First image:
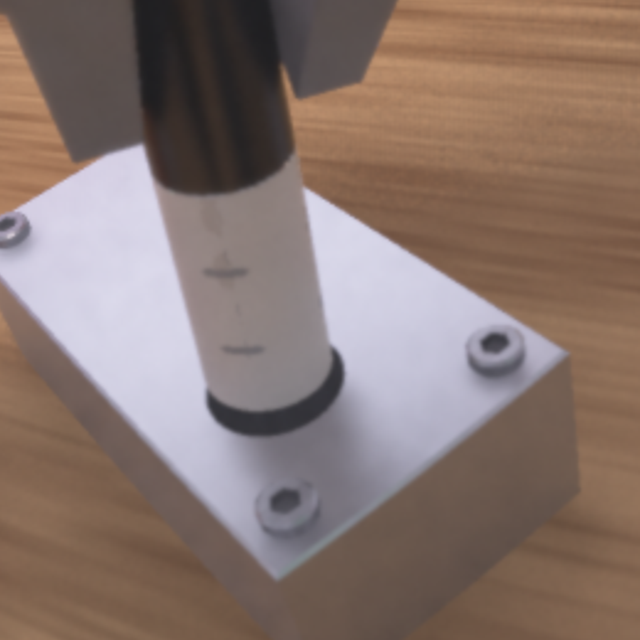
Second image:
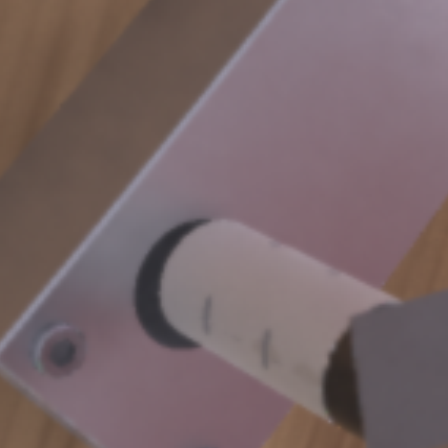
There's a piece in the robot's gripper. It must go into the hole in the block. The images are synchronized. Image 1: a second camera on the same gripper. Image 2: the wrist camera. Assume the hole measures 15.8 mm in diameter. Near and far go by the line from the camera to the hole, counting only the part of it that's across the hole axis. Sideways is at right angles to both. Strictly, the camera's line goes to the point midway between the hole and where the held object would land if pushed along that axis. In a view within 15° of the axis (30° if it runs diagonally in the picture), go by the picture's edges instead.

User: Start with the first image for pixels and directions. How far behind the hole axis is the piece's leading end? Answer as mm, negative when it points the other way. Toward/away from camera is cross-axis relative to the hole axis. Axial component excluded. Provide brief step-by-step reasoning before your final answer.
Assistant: The first image: leading end at (268, 366), hole at (274, 382)
The second image: leading end at (210, 277), hole at (193, 285)
Let g be the gap along the axis, d the offset away from the first image's camera, and s the offset to the right in the first image
s ≈ -0.1 mm
In the first image it looks 1.9 mm out along the axis: 0.71 g + 0.7 d = 1.9
In the second image it looks -1.6 mm across the axis (down is positive): -0.8 d + 0.59 s = -1.6
Solving: g = 0.8 mm, d = 1.9 mm
Answer: 1.9

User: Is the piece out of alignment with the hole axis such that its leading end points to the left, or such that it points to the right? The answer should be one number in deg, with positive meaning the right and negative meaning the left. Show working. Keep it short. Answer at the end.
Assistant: Leading end at (268, 366)
30 mm back along its center line: (218, 139)
If it were straight, that would be at (192, 148)
The difference has a component of 27.8 px to the right
At about 10.52 px/mm, that's 27.8 / 10.52 = 2.6 mm
Its rear end leans asin(2.6 / 30) = 5° that way, so its leading end points to the left
Answer: -5

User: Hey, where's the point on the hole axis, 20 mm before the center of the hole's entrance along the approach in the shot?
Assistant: (227, 245)

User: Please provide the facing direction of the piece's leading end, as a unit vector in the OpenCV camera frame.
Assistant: [0.20, 0.83, 0.52]

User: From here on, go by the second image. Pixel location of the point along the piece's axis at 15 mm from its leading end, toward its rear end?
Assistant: (292, 322)

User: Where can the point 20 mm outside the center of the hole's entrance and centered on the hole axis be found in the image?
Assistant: (299, 335)

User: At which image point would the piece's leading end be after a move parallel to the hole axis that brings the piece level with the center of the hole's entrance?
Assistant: (206, 275)

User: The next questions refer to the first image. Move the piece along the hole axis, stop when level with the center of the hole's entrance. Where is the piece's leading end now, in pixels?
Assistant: (269, 371)
